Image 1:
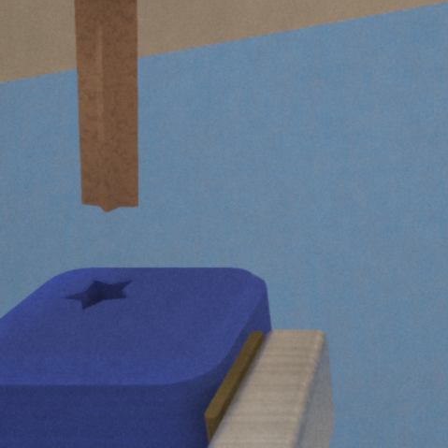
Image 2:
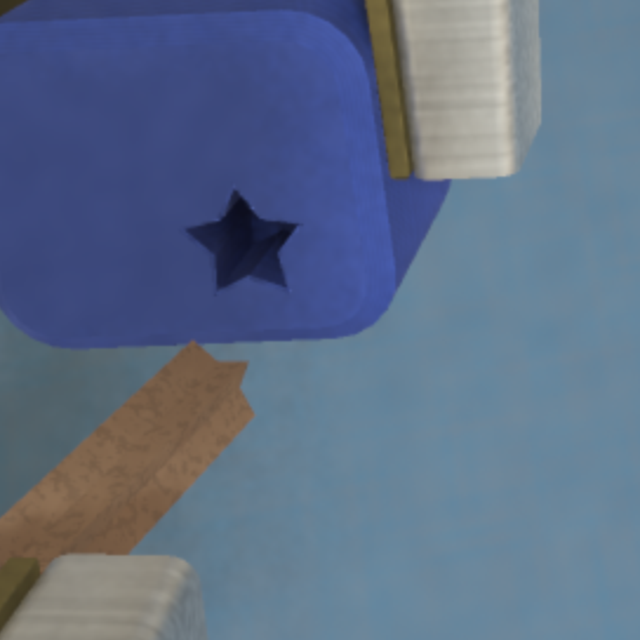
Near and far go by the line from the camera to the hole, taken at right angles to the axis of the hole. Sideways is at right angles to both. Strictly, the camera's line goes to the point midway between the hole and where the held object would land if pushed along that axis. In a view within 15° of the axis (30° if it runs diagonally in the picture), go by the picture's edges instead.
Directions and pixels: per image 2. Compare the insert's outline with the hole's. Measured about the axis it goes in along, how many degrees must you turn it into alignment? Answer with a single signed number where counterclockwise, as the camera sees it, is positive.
-14 degrees
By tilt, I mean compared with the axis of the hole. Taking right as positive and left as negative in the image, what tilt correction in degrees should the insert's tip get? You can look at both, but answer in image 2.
-9°
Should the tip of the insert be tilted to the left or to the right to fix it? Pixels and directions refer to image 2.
The tip should be tilted to the left.
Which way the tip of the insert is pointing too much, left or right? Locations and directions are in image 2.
It points too much to the right.
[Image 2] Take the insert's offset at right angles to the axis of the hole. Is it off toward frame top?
No
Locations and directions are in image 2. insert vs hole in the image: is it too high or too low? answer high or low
low
